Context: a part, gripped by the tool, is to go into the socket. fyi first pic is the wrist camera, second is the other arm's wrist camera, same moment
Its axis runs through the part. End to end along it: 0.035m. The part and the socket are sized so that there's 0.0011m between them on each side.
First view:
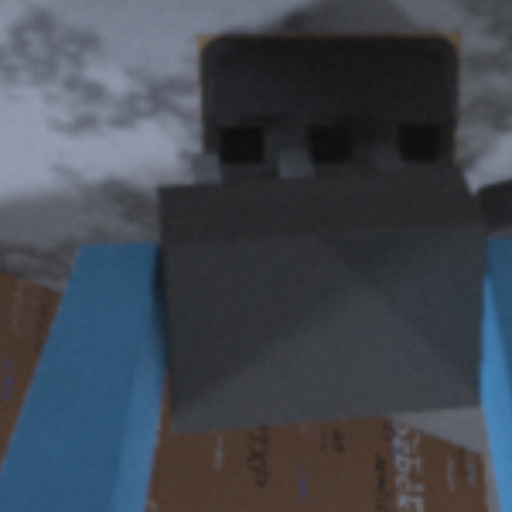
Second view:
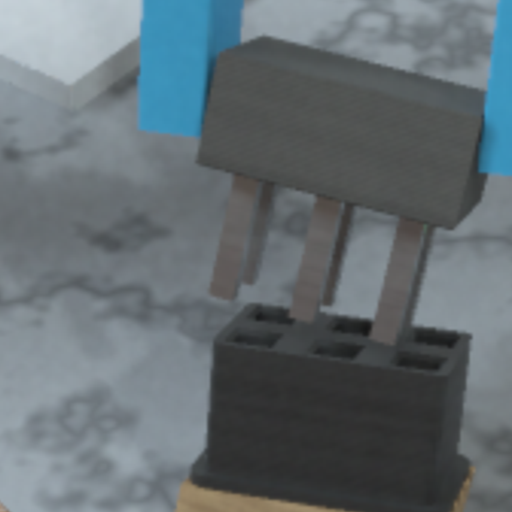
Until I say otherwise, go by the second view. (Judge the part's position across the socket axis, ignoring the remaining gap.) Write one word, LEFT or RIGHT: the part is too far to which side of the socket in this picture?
LEFT

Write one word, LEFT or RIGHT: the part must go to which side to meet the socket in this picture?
RIGHT

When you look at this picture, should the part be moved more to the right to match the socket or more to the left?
right

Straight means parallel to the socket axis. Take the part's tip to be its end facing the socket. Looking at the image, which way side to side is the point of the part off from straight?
Left

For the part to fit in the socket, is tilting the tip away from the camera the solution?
Yes

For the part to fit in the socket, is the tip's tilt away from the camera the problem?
No

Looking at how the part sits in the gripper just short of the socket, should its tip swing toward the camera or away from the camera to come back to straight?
Its tip should swing 2° away from the camera.
